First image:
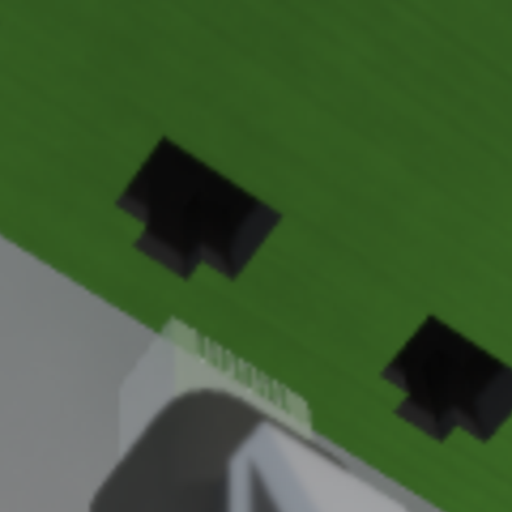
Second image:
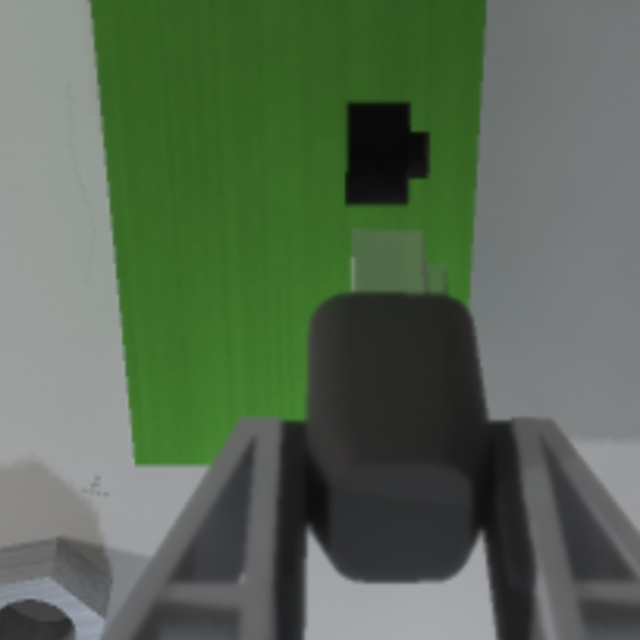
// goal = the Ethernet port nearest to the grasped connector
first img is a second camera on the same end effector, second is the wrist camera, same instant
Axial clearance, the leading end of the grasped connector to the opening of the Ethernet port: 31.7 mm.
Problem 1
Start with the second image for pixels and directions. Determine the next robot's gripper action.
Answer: It's lined up and straight, so guide it straight in.
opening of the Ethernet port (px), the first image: x=199, y=210
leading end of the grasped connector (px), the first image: x=213, y=392
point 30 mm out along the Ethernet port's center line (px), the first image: x=211, y=380
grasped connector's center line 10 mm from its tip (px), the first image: x=218, y=464
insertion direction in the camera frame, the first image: [-0.03, -0.60, 0.80]
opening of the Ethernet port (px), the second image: x=378, y=154
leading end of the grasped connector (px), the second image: x=385, y=285
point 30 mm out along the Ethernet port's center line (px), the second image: x=385, y=278
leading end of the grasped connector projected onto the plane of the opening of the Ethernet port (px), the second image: x=378, y=153
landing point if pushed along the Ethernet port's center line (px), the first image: x=200, y=210
